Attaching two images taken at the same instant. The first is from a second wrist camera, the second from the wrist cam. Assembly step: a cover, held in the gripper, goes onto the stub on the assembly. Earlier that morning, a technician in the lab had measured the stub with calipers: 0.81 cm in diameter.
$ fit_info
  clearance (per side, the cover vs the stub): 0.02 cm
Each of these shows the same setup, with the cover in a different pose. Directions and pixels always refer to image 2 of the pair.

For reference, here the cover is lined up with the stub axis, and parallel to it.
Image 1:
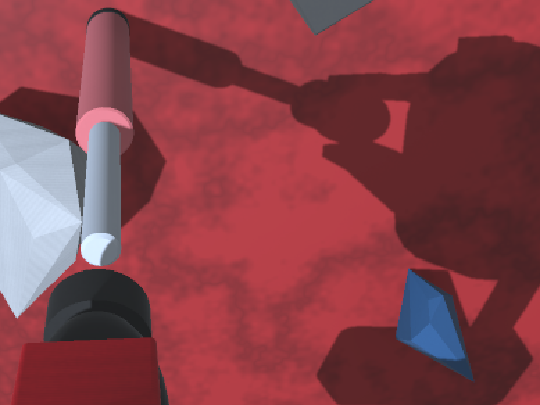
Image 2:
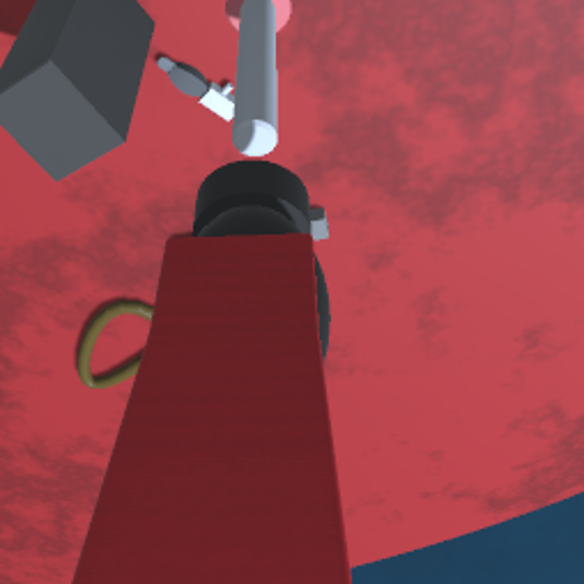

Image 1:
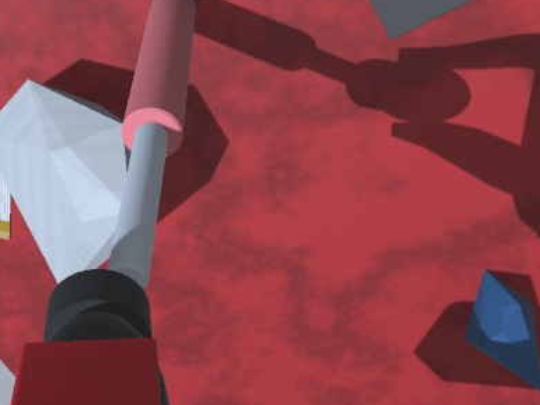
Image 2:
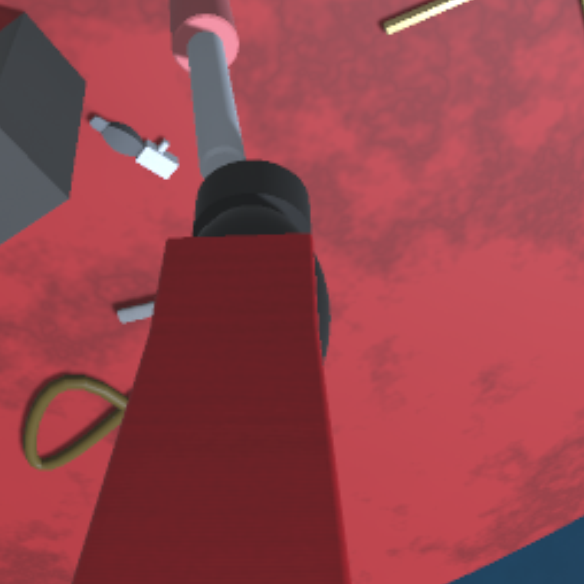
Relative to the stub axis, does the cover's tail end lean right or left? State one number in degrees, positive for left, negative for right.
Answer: +8

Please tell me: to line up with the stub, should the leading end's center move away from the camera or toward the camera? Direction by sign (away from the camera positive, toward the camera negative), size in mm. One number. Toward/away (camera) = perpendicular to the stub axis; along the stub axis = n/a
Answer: -1.7

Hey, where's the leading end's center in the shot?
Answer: (252, 203)

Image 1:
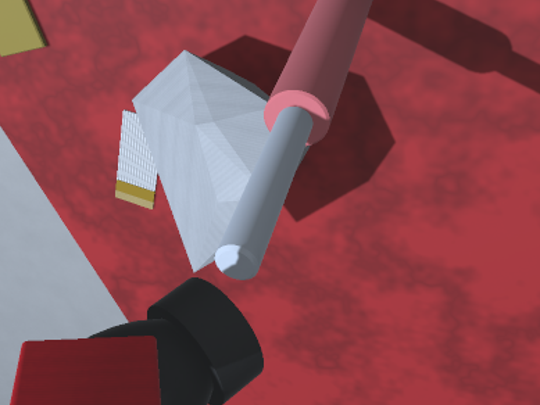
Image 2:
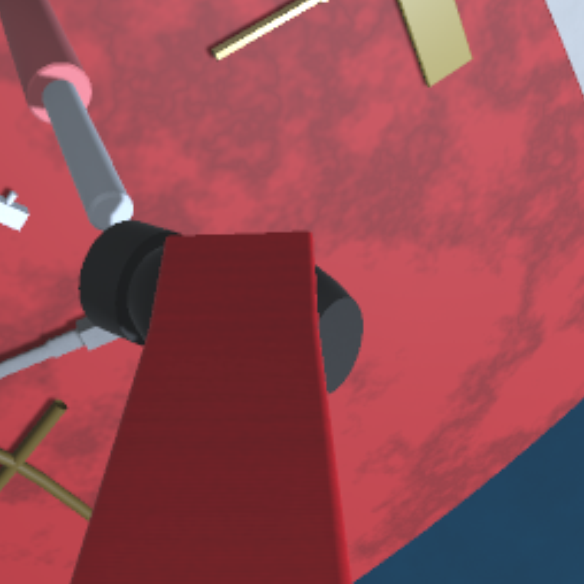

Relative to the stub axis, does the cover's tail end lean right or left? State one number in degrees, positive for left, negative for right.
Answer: -32

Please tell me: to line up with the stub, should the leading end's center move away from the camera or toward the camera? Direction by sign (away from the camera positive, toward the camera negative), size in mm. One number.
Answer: -1.0

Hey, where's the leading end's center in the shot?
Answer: (121, 275)

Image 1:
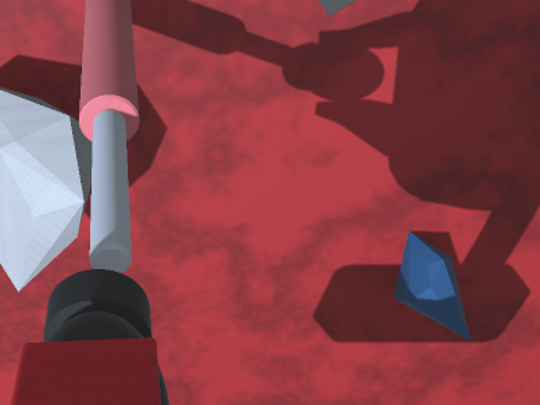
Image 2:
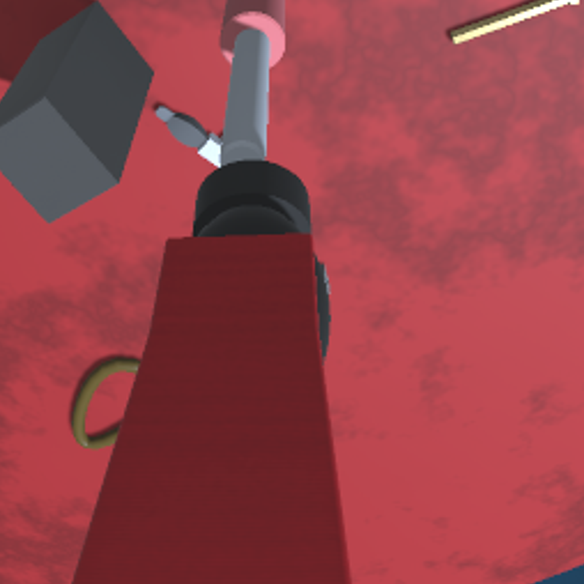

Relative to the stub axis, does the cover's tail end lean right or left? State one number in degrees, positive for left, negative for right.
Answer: -1

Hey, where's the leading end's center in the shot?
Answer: (252, 203)
